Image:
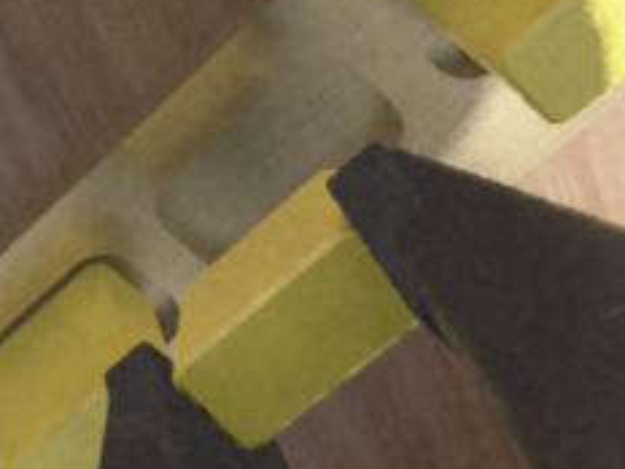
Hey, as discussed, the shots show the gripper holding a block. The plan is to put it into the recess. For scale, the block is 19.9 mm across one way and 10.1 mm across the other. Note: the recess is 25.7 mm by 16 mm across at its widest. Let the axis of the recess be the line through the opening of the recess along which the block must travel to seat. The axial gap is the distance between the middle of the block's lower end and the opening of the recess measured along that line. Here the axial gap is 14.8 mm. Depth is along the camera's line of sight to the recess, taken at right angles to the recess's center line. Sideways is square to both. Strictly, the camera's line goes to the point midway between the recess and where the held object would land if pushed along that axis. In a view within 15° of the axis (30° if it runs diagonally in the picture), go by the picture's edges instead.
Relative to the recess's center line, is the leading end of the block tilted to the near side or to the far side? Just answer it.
far side

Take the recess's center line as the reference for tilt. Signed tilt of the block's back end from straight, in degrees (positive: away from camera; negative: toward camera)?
-19°

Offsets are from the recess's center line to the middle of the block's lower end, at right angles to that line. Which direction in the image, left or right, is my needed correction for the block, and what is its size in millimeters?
Right, 4.0 mm

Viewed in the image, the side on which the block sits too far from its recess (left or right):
Left

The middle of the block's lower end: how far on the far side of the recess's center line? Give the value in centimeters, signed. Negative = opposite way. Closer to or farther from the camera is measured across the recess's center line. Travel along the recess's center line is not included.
+0.12

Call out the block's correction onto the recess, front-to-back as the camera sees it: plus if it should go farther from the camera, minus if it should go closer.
-1.2 mm

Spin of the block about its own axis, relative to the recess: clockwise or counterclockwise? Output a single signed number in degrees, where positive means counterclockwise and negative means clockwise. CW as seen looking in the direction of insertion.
+1

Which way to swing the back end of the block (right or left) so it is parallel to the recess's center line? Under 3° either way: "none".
right
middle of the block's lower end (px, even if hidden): [286, 265]
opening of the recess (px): [277, 170]
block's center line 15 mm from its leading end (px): [292, 315]
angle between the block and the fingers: 19°
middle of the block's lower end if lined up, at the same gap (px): [319, 236]
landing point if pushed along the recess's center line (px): [248, 197]
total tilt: 19°
